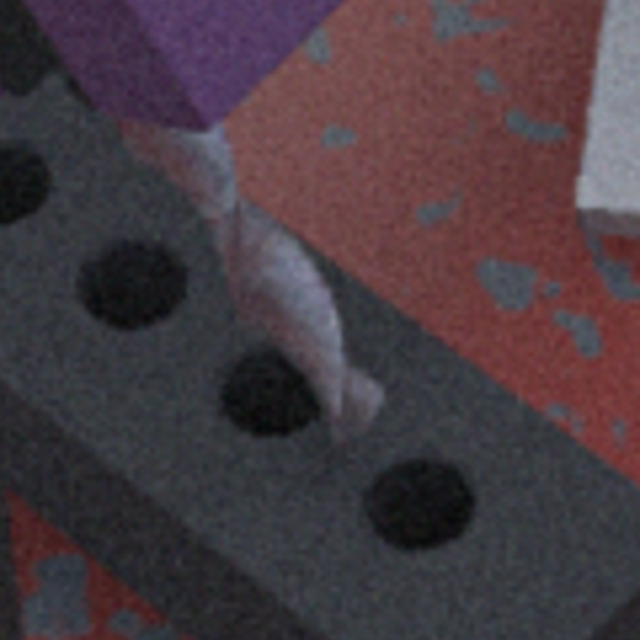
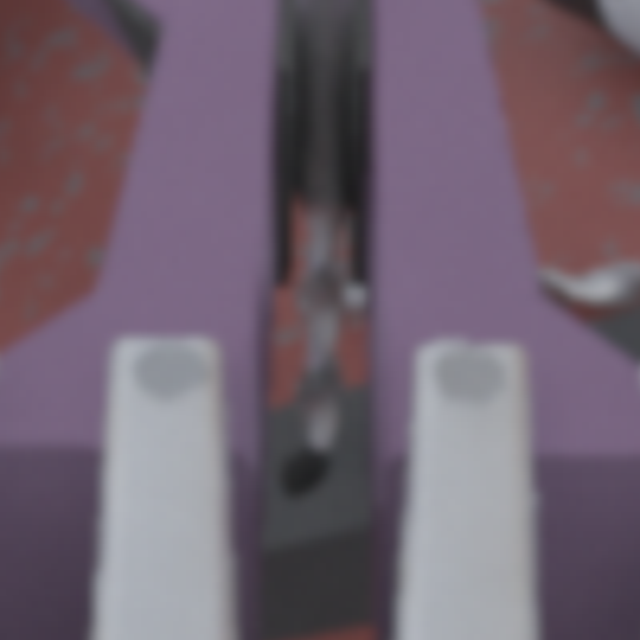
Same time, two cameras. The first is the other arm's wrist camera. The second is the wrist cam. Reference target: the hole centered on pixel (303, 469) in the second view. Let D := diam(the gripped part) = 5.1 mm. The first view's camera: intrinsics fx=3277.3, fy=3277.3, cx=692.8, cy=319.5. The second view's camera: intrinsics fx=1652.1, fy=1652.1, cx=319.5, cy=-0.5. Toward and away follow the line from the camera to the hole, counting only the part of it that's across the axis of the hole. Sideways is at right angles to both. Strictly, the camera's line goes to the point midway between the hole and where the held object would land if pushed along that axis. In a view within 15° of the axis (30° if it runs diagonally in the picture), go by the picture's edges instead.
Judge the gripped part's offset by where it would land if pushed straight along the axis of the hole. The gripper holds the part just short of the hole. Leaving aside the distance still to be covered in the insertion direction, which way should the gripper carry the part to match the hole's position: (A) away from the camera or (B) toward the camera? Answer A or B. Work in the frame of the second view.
A
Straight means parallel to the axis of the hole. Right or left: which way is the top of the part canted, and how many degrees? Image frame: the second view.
Right, 24.8 degrees
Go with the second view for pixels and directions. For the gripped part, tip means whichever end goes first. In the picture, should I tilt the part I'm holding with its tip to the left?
No
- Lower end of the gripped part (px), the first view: (357, 419)
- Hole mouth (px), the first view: (419, 500)
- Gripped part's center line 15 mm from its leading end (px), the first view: (231, 221)
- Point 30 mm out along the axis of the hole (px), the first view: (379, 170)
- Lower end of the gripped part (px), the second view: (318, 430)
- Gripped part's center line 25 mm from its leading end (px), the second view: (321, 240)
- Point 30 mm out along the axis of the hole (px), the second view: (159, 276)
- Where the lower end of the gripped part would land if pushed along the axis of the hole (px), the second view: (338, 458)
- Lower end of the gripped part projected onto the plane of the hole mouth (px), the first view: (363, 464)
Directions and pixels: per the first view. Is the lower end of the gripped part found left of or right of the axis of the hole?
Left
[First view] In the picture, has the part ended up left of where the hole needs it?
Yes
